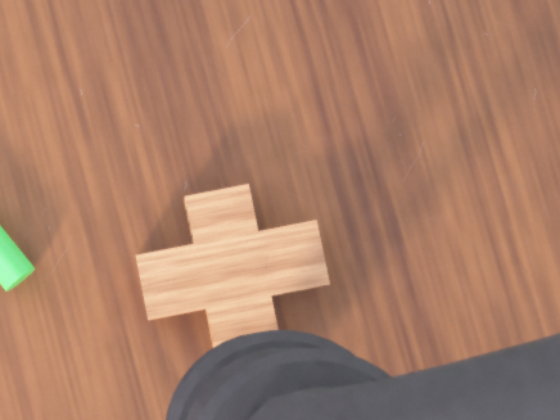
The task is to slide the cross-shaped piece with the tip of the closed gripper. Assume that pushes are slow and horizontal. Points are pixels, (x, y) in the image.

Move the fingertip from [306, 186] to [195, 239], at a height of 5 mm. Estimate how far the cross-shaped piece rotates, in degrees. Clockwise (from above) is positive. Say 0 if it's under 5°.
-38

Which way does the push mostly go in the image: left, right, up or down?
left
